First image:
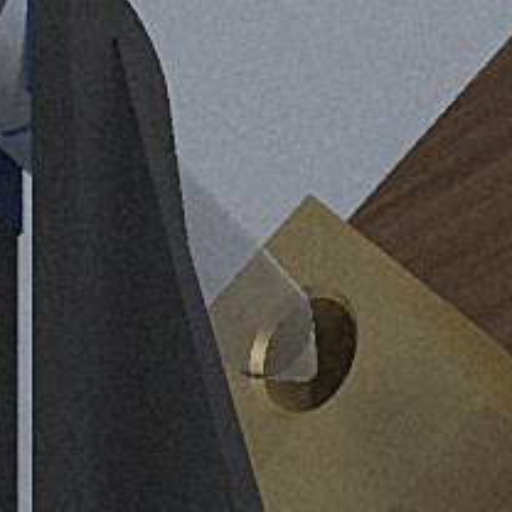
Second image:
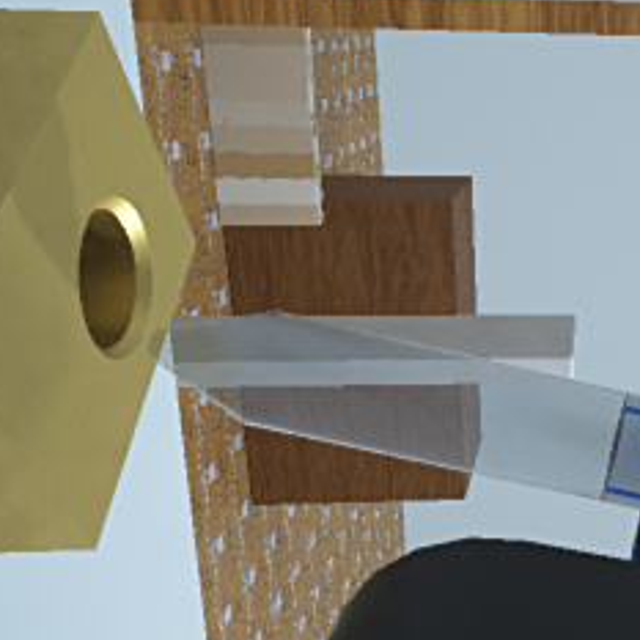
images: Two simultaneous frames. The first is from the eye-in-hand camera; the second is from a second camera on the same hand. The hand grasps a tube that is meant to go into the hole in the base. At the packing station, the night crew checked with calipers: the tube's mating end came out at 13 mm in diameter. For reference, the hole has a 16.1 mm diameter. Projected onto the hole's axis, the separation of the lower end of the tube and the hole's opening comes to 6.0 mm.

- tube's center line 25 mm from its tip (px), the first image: [213, 273]
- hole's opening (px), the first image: [302, 349]
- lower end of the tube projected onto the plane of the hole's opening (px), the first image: [335, 390]
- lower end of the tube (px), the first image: [306, 368]
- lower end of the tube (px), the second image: [154, 343]
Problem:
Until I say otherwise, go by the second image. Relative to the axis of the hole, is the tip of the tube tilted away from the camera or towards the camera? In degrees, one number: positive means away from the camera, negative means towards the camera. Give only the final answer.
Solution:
-0.2
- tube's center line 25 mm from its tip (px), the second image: [382, 394]
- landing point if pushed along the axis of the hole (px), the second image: [96, 343]
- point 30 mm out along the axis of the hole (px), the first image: [152, 239]
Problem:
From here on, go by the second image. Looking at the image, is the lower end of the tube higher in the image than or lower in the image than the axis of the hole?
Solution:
lower
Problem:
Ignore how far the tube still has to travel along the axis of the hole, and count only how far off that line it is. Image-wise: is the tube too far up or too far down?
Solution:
Too far down
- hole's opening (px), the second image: [118, 278]
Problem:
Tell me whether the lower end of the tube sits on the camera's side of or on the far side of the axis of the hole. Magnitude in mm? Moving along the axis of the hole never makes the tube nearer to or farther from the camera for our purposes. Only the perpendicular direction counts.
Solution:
5 mm to the camera's side
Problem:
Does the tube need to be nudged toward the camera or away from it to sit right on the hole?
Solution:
Away from it
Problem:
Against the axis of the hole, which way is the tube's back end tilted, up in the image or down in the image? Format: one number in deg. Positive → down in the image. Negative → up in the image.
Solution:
13.9
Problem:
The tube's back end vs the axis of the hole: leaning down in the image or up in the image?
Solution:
down
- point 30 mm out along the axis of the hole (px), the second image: [388, 278]
